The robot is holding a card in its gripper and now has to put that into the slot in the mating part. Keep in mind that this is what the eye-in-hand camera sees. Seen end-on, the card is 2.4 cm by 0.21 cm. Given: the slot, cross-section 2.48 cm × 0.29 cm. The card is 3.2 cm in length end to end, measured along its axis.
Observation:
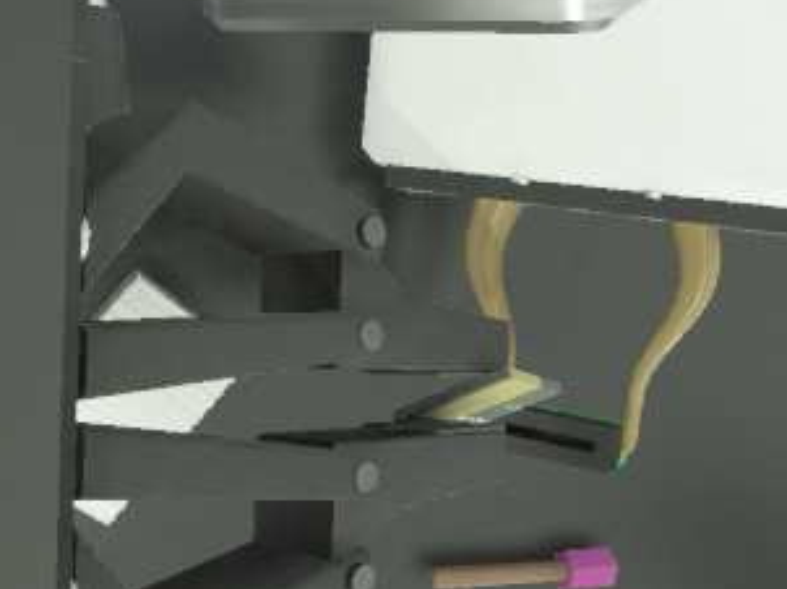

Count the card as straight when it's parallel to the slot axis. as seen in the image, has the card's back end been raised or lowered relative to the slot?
it's been raised.
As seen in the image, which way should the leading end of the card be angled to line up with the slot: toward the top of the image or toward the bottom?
top
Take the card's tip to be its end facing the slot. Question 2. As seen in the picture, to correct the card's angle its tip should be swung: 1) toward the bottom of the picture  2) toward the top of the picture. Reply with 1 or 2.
2
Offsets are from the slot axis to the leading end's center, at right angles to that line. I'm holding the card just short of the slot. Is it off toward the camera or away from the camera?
It's off toward the camera.
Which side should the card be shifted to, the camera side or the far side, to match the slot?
The far side, 3.1 mm.
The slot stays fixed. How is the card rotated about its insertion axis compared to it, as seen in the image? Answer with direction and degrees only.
counterclockwise 31 degrees
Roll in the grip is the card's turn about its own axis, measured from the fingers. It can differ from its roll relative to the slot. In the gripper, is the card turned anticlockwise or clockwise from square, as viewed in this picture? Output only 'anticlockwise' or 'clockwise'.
anticlockwise
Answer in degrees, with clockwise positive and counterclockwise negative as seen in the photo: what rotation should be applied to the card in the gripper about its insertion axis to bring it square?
+23°
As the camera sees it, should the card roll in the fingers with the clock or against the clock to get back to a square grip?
with the clock
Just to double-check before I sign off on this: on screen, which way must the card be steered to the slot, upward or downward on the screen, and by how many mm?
Downward, 8.5 mm
